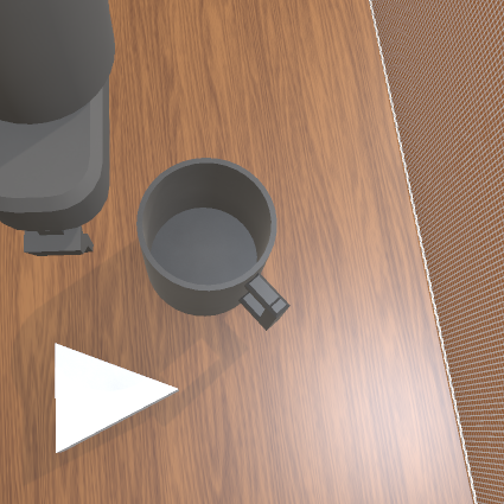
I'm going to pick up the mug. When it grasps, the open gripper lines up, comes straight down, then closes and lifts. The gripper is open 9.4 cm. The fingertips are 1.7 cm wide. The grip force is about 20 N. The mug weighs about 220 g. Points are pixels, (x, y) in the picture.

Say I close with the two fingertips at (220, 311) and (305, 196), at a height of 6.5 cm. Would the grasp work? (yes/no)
yes
